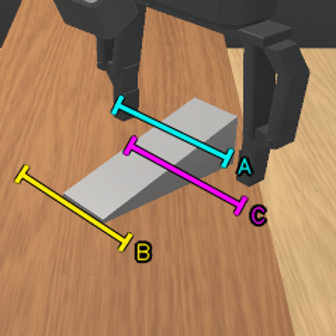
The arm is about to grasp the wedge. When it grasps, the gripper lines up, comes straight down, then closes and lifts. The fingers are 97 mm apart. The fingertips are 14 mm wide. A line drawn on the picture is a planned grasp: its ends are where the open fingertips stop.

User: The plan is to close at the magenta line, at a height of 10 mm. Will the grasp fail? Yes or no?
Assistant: No
